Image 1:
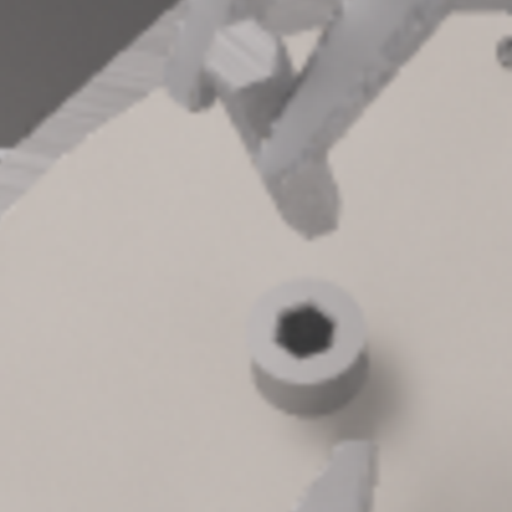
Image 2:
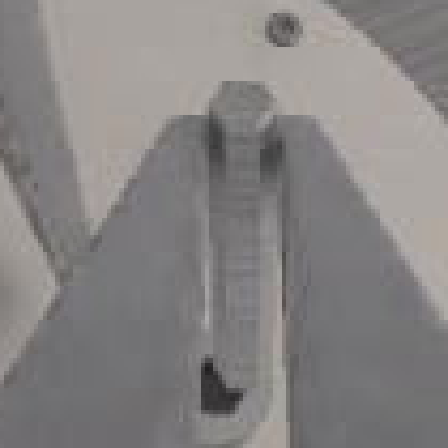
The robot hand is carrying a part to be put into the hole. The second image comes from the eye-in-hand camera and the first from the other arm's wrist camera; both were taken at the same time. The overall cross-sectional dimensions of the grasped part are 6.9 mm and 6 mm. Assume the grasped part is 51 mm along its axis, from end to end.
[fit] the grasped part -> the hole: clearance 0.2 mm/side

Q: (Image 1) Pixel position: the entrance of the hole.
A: (305, 329)

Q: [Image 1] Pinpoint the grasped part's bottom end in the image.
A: (313, 212)

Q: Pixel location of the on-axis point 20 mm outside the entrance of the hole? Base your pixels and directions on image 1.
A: (295, 243)

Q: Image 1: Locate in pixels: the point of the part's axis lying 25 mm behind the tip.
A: (284, 146)

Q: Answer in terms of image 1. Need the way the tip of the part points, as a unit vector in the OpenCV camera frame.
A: [0.03, 0.14, 0.99]

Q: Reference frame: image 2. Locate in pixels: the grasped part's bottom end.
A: (243, 369)

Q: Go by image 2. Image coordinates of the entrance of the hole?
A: (216, 385)

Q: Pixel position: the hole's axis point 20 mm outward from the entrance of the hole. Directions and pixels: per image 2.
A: (240, 348)

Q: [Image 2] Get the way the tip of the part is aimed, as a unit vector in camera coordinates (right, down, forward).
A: [0.00, 0.61, 0.80]

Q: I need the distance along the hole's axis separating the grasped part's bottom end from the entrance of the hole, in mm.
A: 23 mm

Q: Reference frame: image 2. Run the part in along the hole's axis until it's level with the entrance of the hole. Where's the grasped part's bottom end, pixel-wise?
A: (214, 410)

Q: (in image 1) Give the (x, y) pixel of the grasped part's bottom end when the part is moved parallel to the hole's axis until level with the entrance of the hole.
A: (322, 312)

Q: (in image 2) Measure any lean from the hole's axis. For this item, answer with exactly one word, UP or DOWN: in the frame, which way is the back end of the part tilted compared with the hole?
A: UP

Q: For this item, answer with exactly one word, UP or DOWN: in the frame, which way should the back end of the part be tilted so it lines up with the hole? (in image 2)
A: DOWN

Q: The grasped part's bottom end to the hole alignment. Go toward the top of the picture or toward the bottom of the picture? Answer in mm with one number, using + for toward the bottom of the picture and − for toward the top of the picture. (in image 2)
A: -3

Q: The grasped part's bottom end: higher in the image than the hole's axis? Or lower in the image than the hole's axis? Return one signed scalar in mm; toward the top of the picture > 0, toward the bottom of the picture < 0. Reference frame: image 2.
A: -3

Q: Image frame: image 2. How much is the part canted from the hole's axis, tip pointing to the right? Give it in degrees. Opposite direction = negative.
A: 9

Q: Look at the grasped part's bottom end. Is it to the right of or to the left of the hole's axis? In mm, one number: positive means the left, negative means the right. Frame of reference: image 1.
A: -2

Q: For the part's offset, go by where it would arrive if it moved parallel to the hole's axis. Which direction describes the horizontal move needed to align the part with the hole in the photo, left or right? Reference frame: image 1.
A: Left
